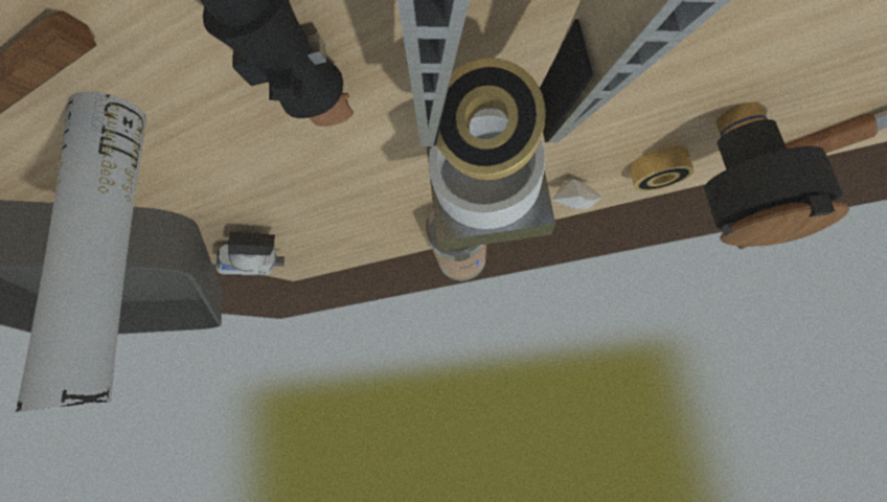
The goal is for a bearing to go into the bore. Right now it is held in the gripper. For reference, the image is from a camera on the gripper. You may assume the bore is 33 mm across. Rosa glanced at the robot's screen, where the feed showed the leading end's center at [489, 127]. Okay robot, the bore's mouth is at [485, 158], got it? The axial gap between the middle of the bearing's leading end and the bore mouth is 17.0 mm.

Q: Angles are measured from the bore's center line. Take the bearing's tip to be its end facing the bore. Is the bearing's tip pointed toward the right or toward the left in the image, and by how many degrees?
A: Toward the right, 3°

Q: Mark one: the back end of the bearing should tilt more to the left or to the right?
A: right

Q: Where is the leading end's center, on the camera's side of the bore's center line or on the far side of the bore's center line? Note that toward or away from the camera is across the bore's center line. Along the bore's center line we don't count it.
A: far side

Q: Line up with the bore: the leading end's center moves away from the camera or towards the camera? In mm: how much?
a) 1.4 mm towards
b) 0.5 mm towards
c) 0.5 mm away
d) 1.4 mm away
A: a
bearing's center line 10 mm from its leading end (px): [487, 119]
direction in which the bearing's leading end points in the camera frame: [0.17, -0.07, 0.98]

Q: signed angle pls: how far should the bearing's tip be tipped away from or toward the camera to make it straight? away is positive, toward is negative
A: -19°
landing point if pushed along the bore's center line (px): [490, 154]

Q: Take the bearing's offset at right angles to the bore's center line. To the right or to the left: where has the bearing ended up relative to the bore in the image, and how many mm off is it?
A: To the right, 1.8 mm
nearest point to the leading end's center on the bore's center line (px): [483, 132]
